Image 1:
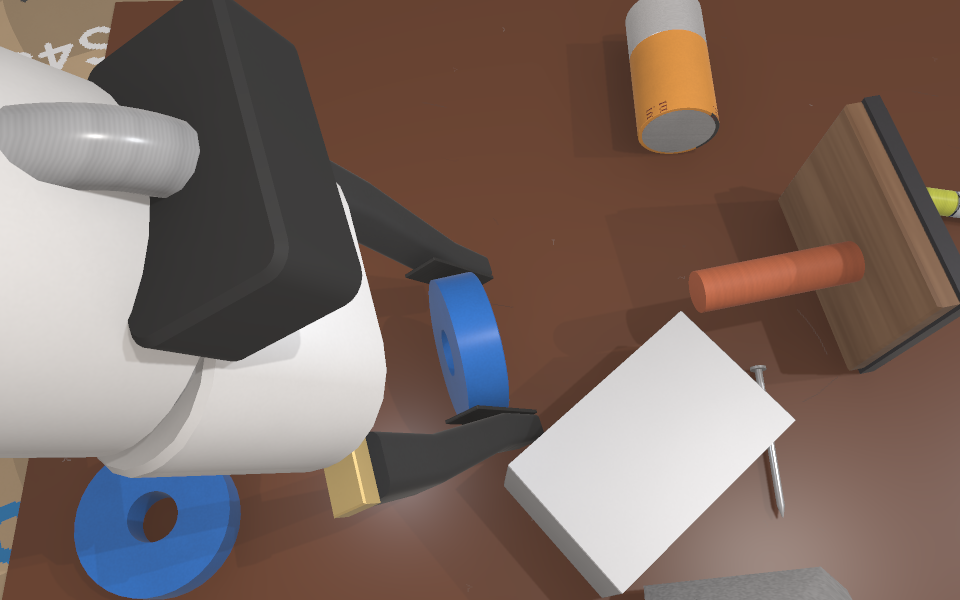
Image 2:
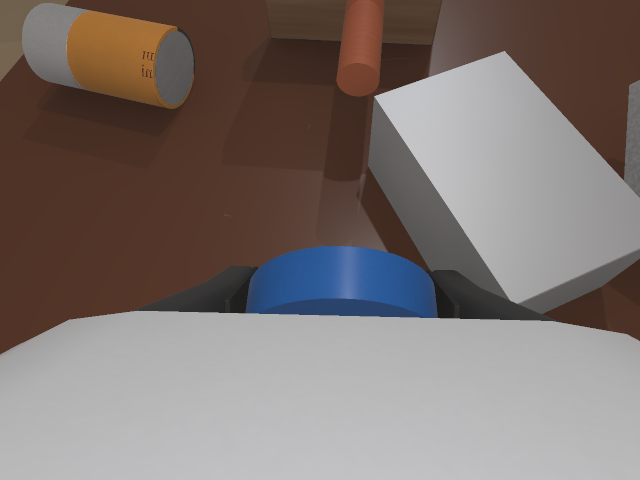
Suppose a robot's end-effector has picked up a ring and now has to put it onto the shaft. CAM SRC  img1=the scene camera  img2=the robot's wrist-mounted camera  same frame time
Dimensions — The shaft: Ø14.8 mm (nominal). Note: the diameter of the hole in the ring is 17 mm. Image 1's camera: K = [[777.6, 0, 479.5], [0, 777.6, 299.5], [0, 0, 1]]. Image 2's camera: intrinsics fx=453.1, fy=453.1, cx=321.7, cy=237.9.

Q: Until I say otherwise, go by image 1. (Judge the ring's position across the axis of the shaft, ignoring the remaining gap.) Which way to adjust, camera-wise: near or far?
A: Near.

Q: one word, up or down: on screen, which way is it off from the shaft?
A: down

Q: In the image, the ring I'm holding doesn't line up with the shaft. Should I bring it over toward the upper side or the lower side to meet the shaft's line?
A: upper

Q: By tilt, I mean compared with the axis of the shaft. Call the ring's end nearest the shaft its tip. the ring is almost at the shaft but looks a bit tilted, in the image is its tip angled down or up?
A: its tip is angled up.

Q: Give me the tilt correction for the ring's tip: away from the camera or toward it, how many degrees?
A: Toward the camera, 6.3°

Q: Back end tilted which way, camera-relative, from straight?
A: Toward the camera.
